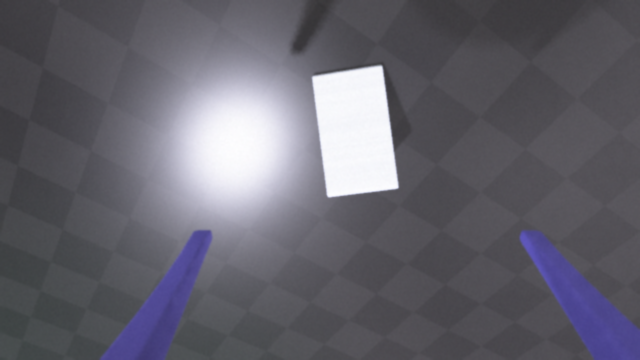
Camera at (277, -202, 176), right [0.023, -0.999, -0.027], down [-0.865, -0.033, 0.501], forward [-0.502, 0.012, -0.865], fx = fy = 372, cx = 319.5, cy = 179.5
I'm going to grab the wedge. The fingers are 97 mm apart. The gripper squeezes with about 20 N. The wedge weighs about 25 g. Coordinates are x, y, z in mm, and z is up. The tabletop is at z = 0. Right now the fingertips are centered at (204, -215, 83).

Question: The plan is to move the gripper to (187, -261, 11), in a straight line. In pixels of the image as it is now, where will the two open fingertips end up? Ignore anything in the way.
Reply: (345, 173) and (539, 173)

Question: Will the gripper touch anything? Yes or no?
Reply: Yes
